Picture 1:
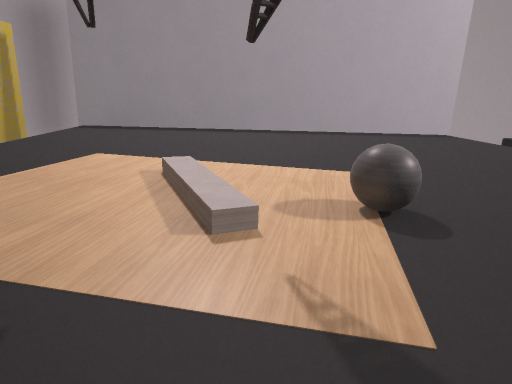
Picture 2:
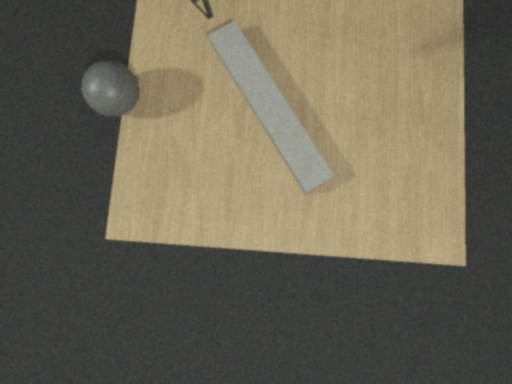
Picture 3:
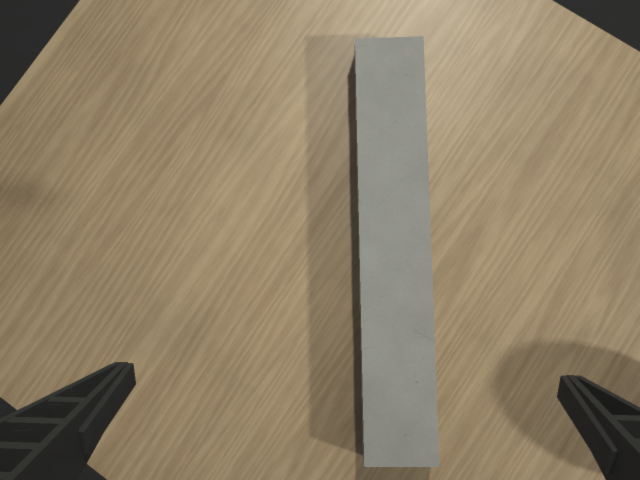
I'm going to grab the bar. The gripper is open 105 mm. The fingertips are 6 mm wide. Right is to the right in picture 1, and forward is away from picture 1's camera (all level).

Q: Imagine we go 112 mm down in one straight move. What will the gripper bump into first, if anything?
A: Nothing
